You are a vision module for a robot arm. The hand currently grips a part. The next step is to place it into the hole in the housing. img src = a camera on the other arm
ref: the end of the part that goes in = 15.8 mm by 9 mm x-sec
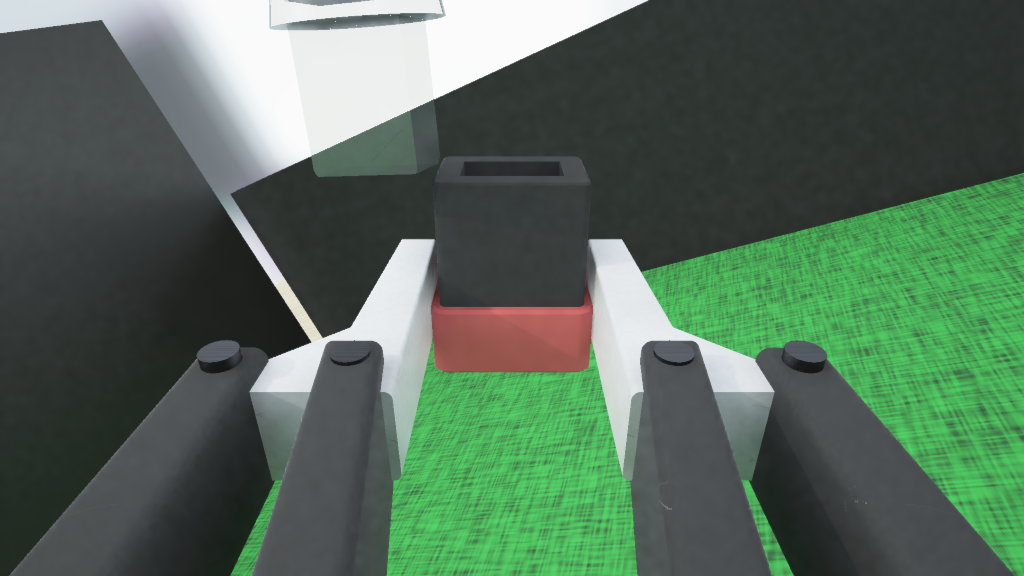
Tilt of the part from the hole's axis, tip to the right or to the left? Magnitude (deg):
right, 3°
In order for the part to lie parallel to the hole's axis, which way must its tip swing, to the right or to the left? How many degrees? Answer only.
left, 3°
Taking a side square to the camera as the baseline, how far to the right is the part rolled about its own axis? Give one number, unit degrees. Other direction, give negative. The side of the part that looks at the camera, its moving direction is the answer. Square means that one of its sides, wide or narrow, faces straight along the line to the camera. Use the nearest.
-27
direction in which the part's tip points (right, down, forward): [0.07, 0.93, 0.35]
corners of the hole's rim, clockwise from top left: (464, 161), (559, 161), (564, 176), (459, 176)
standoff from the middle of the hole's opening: 2 mm
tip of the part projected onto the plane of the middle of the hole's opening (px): (380, 184)
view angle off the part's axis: 82°
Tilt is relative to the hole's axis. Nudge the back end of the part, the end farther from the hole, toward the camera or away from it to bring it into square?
Toward the camera
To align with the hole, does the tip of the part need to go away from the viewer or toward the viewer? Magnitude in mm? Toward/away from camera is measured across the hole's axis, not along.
away, 7 mm
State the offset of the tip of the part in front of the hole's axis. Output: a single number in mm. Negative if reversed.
7
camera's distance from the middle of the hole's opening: 9.8 cm
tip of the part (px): (379, 170)
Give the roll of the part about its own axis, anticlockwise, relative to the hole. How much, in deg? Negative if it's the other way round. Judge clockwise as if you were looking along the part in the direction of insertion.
-14
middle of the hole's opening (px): (511, 168)
